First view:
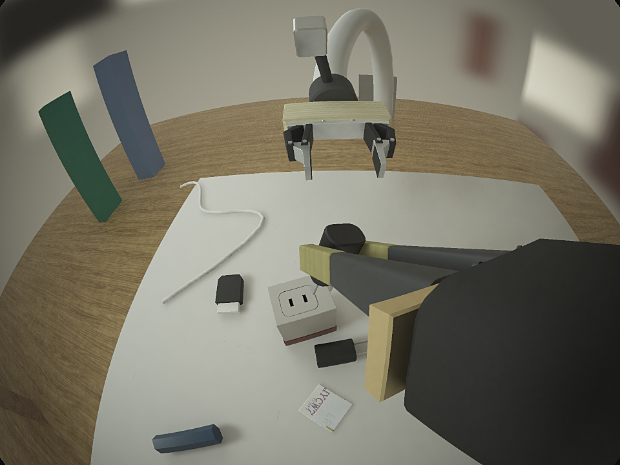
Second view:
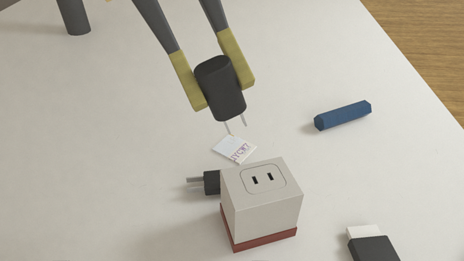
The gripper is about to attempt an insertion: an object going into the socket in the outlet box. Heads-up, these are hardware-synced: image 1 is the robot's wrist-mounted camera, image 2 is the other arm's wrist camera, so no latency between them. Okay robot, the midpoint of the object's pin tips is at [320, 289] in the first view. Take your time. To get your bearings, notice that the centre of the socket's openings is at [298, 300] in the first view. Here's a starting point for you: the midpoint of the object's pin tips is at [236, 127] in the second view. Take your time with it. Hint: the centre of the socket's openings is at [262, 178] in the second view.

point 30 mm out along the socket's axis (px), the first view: [293, 282]
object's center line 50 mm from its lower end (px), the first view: [343, 239]
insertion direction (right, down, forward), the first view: [0.07, 0.69, 0.73]
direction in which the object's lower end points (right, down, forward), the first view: [-0.22, 0.73, 0.65]
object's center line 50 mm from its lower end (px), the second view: [214, 71]
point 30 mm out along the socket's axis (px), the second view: [265, 150]
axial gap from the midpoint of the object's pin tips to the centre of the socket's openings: 40 mm
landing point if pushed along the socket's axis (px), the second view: [236, 166]
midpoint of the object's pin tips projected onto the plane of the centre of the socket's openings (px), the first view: [321, 312]
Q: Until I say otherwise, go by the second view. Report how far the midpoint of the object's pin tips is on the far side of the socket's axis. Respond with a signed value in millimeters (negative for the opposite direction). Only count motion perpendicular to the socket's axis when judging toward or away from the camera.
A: 11
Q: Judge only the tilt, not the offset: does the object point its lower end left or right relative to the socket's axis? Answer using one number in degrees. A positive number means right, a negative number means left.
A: 16
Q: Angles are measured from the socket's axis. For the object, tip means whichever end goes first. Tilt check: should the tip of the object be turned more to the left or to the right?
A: left
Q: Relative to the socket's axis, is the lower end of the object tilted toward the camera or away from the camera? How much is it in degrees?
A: away, 6°
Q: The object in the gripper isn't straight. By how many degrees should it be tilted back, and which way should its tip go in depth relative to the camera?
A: 6°, tip toward the camera
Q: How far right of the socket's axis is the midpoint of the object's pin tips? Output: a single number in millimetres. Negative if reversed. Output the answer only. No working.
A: -21
